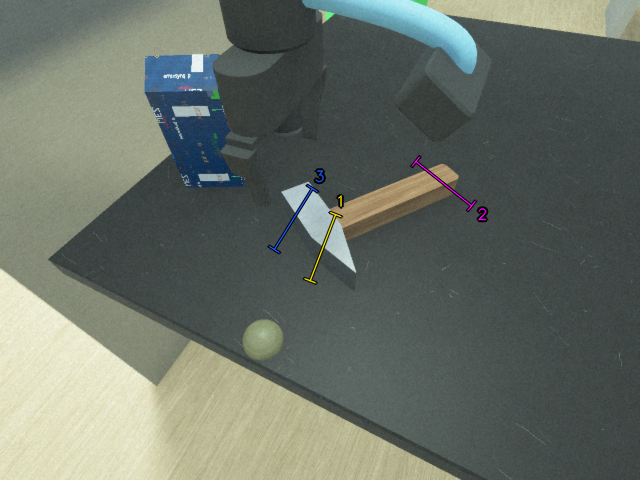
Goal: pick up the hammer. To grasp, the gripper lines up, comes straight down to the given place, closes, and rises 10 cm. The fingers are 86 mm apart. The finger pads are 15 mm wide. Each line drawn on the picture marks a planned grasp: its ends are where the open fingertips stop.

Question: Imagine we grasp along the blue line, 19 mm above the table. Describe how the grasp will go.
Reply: It swings in the fingers, since they grip too far from its center of mass.
